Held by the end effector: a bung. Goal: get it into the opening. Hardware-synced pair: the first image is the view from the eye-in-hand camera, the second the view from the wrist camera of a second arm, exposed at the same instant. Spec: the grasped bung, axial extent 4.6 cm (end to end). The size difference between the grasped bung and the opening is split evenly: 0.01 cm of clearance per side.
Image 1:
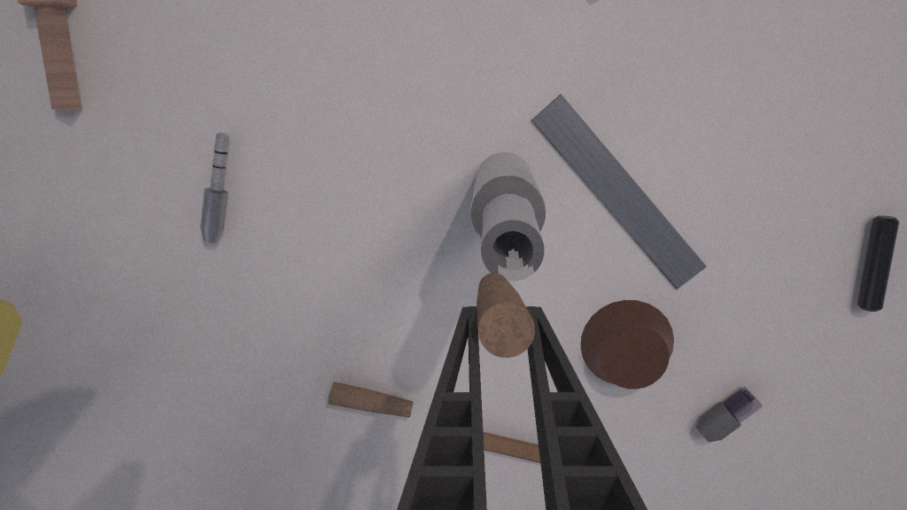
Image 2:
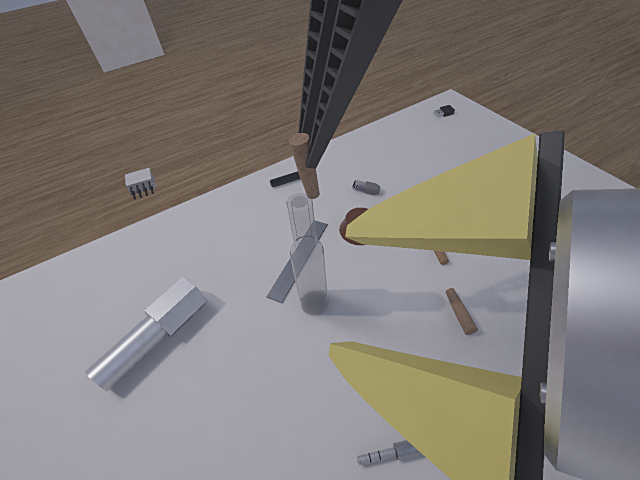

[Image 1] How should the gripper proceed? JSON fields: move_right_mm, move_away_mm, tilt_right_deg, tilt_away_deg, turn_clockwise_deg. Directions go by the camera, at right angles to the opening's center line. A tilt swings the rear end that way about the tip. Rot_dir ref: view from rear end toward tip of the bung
{"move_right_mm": 6.1, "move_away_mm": -8.8, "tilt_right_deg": -4, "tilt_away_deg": 6, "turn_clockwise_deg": 0}
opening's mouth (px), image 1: [512, 250]
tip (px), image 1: [493, 288]
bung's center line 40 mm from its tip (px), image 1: [504, 323]
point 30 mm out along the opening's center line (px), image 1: [516, 280]
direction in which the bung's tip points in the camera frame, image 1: [0.00, -0.15, 0.99]
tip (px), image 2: [313, 194]
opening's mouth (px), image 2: [299, 201]
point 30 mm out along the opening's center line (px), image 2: [294, 168]
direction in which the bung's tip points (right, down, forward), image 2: [0.18, 0.64, 0.75]
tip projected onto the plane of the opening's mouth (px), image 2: [314, 202]
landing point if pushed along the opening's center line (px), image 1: [493, 280]

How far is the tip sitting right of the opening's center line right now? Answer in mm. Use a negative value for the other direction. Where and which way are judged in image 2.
10

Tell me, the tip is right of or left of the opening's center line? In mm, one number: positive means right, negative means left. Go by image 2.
10
